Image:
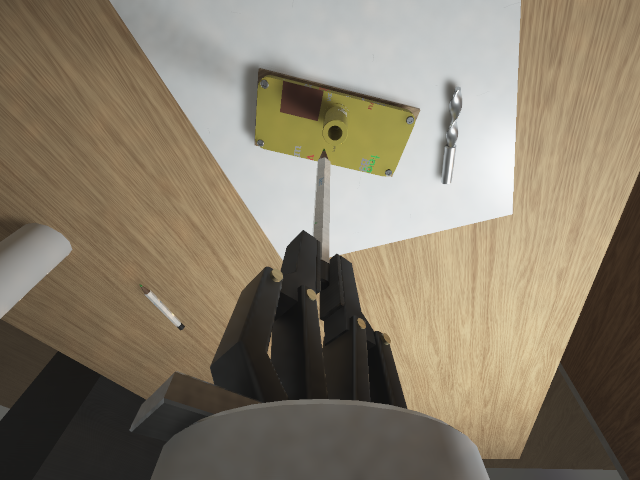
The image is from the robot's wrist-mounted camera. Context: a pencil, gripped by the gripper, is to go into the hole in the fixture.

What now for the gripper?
Swing the pencil's back end 3 deg to the left and 8 deg toward the viewer, pivoting on its leading end. Move the pencil 6.6 mm to the right and 10.4 mm toward the viewer. Then guide it straight in.

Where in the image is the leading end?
(324,149)

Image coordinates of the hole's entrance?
(335,133)

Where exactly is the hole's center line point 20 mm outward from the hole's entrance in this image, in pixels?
(334,143)

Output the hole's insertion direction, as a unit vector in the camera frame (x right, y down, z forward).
[0.07, -0.65, 0.76]

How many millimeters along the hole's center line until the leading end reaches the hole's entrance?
6.9 mm

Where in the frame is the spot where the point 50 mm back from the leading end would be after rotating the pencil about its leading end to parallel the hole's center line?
(319,182)

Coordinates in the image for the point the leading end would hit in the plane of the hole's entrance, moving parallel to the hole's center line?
(324,145)
